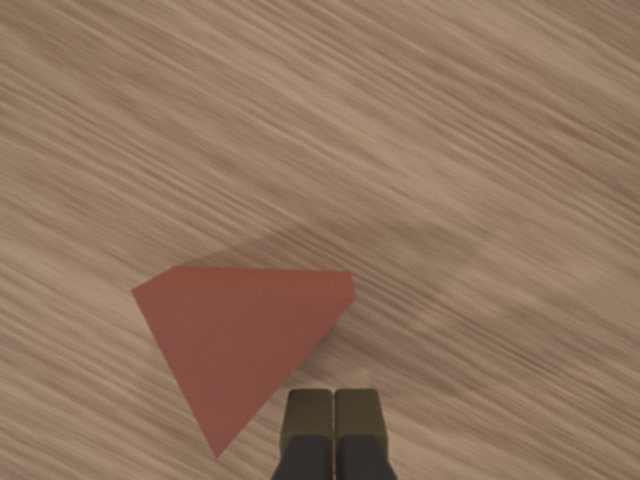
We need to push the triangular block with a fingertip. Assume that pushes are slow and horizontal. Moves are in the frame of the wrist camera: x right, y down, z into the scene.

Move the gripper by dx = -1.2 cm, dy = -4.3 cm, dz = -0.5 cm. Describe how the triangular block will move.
It slides, and turns counterclockwise by about 45° (seen from above).

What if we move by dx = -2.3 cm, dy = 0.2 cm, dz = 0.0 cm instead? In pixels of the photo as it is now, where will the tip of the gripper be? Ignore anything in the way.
(235, 427)

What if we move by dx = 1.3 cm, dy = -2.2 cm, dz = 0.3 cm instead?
(386, 320)

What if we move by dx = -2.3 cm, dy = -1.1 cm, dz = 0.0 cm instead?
(235, 371)
